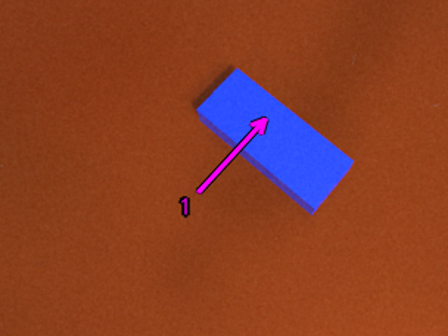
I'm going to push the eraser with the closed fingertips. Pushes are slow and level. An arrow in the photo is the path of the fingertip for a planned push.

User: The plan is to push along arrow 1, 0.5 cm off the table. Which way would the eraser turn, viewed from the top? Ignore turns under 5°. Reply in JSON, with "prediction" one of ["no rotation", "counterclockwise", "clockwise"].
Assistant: {"prediction": "clockwise"}
